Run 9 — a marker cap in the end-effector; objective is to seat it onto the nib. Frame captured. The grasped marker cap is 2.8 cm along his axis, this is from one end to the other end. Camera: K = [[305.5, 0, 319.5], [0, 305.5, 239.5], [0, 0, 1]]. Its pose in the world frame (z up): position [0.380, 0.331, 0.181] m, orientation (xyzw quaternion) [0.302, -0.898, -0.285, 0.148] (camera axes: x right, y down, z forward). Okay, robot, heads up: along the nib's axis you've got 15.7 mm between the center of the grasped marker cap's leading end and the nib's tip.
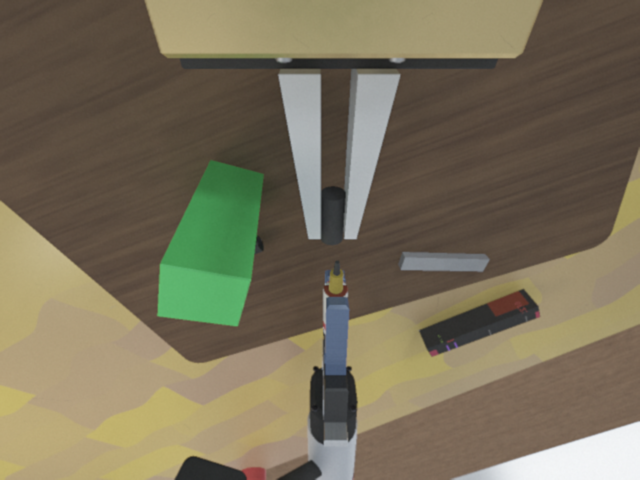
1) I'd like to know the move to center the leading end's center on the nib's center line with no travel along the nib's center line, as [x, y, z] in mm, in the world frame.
[-2.7, -1.8, 3.1]

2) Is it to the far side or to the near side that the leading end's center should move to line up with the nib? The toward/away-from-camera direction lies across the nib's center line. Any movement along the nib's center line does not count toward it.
Near side

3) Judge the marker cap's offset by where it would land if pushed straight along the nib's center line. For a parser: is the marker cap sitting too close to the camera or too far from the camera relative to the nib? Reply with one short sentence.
It is too far from the camera.

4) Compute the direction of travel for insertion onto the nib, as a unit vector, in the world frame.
[-0.63, 0.77, -0.09]

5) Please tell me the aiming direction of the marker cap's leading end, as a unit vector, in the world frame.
[-0.63, 0.77, -0.09]

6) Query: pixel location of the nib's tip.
(337, 262)

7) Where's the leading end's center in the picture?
(331, 237)

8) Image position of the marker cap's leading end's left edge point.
(320, 237)

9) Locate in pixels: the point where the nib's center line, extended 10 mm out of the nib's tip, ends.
(338, 249)

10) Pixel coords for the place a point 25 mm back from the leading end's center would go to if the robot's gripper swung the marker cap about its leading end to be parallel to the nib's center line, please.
(332, 198)

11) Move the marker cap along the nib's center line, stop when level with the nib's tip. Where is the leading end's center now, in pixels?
(330, 258)
